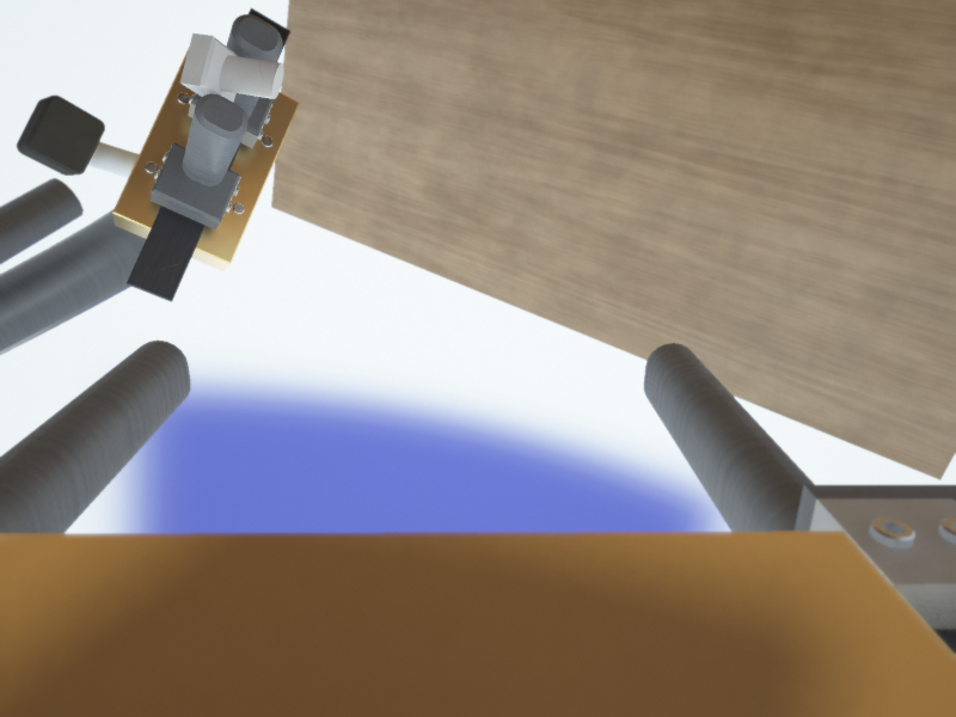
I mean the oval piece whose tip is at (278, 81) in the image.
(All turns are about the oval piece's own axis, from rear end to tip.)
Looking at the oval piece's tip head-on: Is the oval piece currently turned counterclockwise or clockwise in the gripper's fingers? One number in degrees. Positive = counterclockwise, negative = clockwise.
10.2
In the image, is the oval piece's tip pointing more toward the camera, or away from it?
toward
